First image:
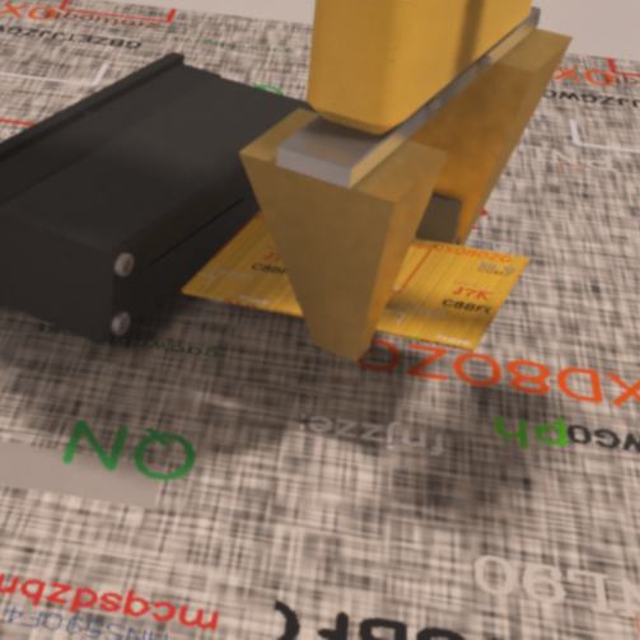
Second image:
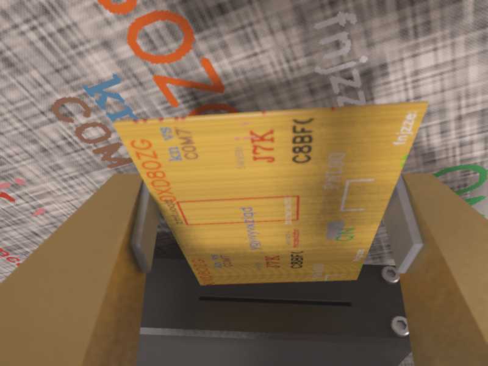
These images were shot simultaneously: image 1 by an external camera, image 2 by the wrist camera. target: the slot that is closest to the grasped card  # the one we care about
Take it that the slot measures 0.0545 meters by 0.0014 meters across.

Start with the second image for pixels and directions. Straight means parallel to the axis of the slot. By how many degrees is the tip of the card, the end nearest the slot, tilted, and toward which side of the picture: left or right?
4° to the right
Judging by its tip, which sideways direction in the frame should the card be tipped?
Left
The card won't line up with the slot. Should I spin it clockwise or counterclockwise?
Spin it 2° clockwise.
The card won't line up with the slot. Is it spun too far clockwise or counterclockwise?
It's spun 2° too far counterclockwise.
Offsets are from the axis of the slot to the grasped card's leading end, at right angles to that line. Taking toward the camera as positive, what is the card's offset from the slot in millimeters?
-3.3 mm
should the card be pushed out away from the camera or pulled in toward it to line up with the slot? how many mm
pulled in toward the camera, 3.3 mm
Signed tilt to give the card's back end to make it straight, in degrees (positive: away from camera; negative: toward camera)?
+8°
